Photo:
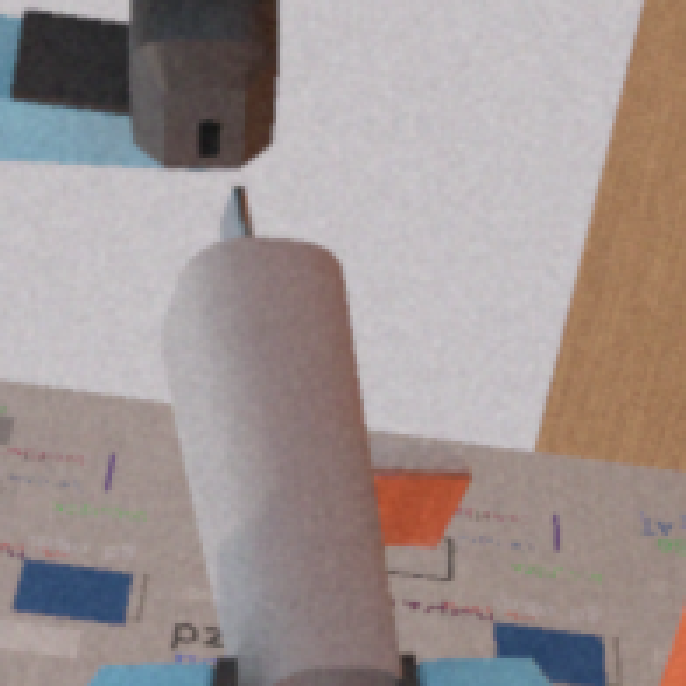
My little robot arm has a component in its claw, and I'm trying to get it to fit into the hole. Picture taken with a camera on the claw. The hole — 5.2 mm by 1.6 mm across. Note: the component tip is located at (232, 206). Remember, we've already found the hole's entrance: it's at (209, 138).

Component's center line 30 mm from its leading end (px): (297, 564)
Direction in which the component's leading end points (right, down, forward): [-0.14, -0.76, 0.63]
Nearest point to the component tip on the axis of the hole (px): (209, 180)
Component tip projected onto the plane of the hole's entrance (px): (232, 166)
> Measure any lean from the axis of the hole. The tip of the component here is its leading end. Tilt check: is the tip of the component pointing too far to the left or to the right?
left
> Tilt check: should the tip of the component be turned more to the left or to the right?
right
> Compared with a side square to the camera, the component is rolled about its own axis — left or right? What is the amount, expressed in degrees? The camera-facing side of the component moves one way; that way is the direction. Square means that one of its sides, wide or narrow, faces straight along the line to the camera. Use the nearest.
Right, 21°
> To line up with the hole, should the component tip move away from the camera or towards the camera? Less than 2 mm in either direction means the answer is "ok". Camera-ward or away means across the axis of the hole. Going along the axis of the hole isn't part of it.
Towards
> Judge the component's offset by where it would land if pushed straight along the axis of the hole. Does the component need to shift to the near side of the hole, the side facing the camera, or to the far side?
near
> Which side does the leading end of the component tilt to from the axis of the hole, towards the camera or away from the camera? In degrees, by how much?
Away, 16°
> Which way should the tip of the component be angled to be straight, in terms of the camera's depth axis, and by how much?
Toward the camera, 16°
